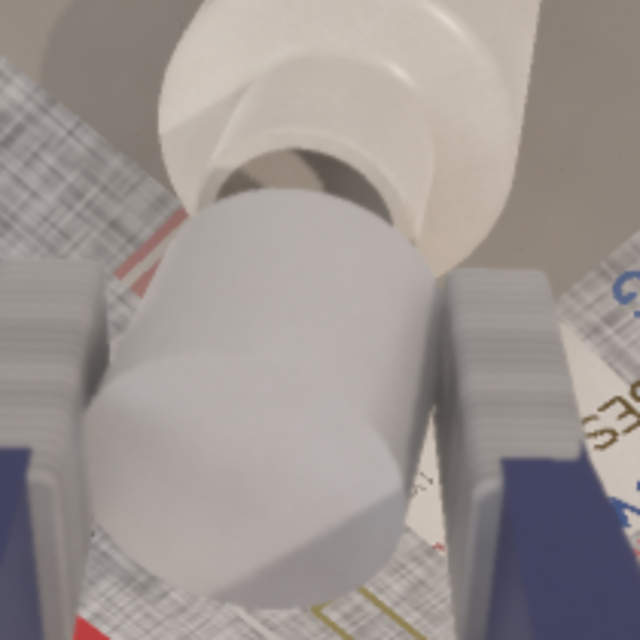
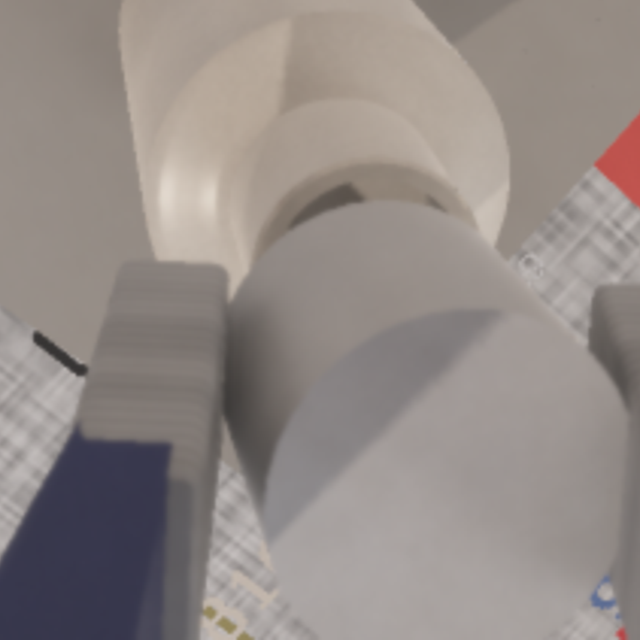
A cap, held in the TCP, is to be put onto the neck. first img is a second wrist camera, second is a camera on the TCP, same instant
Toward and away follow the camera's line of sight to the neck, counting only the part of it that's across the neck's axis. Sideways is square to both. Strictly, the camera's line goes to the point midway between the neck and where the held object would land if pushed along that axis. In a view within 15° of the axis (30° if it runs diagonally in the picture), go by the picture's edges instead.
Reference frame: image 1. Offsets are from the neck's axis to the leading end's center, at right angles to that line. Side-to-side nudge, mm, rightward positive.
-2.6 mm
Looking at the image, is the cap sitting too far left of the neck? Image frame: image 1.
No
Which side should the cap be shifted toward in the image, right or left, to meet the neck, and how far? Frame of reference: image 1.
Left, 2.6 mm
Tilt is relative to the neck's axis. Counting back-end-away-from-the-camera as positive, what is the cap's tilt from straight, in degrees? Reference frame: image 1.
4.3 degrees
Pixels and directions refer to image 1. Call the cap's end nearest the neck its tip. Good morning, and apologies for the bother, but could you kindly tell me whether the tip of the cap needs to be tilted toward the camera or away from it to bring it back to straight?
Away
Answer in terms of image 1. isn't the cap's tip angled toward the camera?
yes
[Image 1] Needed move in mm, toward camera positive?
-1.1 mm
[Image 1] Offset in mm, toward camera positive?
1.1 mm
